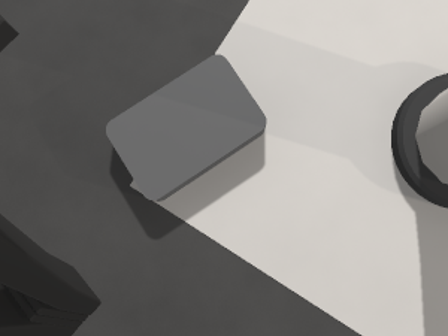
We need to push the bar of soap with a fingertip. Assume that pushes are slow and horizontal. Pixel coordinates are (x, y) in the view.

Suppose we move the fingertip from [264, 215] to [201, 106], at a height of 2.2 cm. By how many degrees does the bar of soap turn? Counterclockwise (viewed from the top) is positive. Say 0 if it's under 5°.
32

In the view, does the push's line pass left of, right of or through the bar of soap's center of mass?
Right of it

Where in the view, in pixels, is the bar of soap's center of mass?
[188, 128]

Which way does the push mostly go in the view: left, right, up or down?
up
